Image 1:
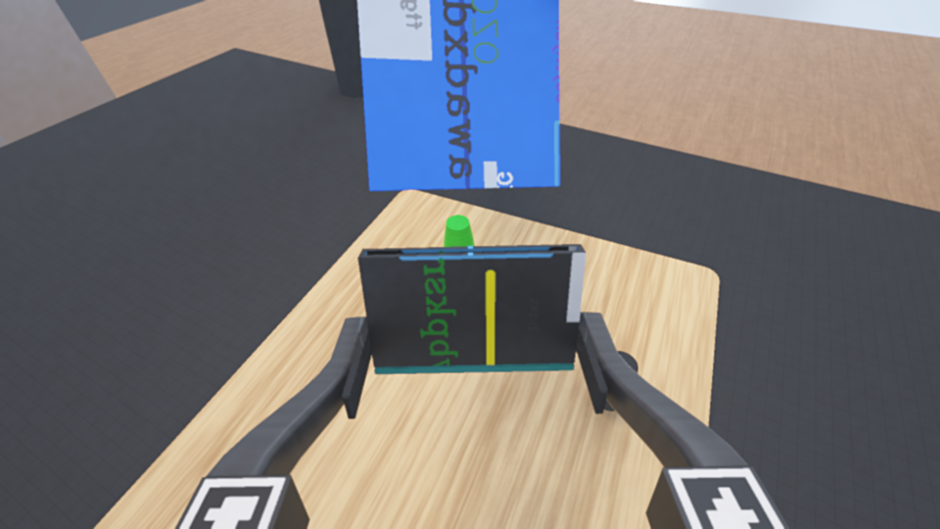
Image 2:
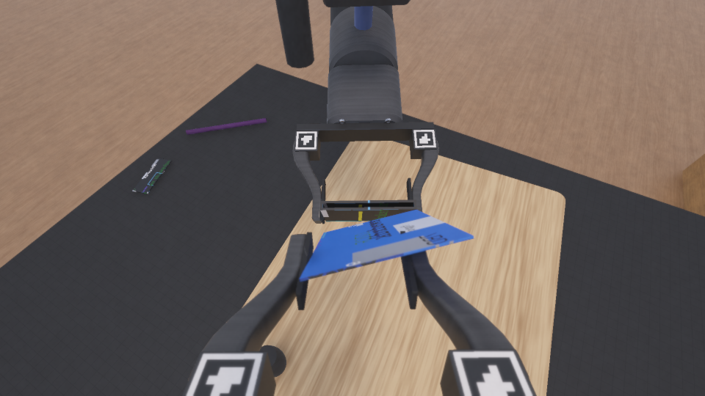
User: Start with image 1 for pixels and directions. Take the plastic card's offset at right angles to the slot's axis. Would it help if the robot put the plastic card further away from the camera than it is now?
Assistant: No
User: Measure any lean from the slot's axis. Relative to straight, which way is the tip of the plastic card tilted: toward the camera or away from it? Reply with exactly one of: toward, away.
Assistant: toward
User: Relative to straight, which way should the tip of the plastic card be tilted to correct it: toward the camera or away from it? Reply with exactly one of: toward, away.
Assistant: away
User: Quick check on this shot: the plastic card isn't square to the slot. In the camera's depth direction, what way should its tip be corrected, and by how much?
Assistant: Away from the camera, 18°
